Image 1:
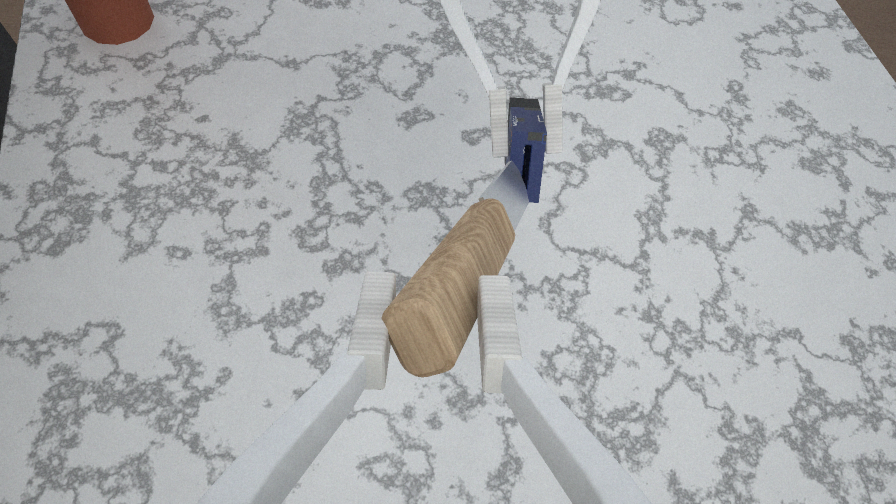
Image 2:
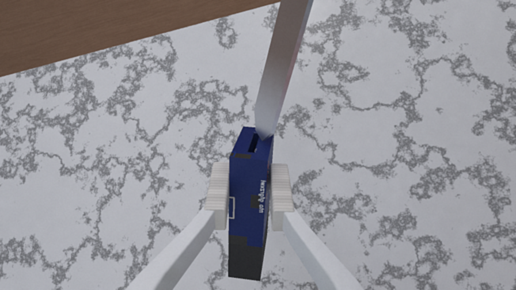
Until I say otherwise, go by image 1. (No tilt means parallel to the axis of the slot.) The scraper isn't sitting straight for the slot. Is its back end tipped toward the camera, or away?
Toward
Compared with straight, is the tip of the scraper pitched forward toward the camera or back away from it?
The tip is pitched back away from the camera.
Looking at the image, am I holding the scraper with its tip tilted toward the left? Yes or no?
No
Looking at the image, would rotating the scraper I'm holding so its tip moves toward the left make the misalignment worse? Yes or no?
No
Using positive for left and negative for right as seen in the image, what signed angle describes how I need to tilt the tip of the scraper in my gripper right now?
10°
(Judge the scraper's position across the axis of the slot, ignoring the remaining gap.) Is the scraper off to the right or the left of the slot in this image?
The left
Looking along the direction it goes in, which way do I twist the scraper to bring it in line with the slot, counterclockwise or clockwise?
Twist it 28° clockwise.
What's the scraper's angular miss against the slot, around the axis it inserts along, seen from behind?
28 degrees counterclockwise
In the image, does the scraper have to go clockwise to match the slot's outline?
Yes.
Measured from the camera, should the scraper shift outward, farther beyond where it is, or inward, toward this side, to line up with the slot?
Inward
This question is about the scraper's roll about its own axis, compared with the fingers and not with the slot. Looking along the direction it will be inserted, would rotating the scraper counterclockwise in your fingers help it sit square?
No
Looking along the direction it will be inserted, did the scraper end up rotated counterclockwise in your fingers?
Yes
